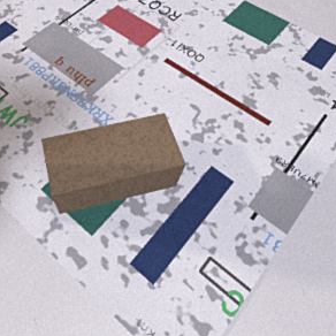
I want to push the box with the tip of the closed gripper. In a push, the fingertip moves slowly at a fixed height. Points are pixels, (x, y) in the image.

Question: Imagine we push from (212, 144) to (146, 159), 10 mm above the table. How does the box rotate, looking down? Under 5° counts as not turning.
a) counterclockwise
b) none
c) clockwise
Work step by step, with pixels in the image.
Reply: In the image, it goes mostly left.
The center of mass is at (111, 163).
The push's line passes through the center of mass.
Pushing left, through the center of mass, slides it with almost no turn.
Answer: b
